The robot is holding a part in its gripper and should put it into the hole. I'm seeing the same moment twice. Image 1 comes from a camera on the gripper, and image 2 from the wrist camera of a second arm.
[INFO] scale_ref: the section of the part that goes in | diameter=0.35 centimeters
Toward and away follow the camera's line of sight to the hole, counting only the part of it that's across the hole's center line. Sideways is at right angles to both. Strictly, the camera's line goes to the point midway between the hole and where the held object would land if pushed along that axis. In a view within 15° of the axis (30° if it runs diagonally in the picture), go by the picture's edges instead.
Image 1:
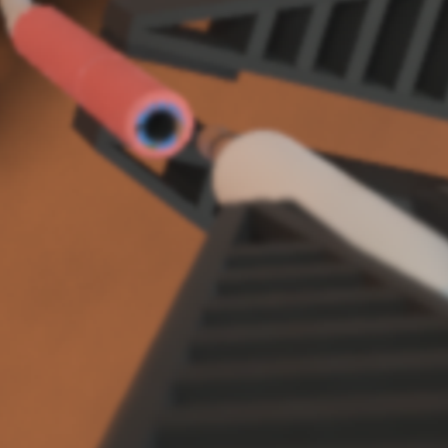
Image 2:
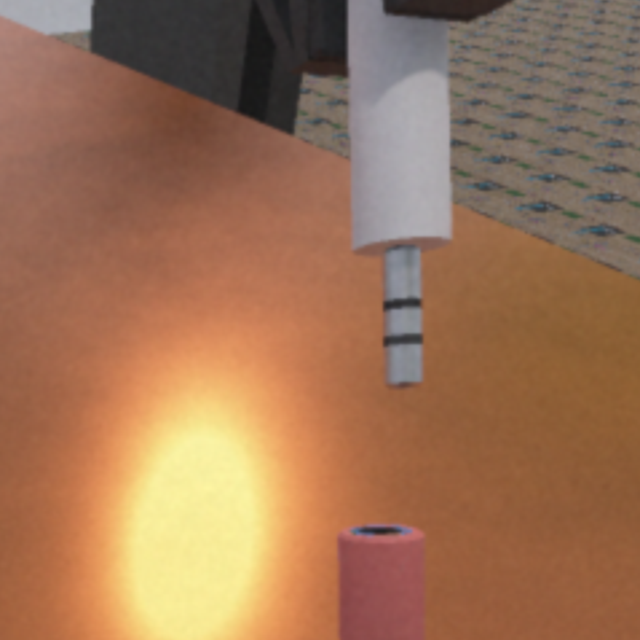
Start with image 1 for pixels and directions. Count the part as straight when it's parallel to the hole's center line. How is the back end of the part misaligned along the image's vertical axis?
Tilted up
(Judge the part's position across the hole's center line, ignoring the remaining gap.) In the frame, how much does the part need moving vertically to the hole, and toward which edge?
3.0 mm, toward the bottom edge
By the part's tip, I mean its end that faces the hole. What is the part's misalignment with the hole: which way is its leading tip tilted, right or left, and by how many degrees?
Right, 7 degrees
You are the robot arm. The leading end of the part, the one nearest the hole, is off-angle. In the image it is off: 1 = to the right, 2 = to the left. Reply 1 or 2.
1
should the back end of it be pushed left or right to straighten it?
right
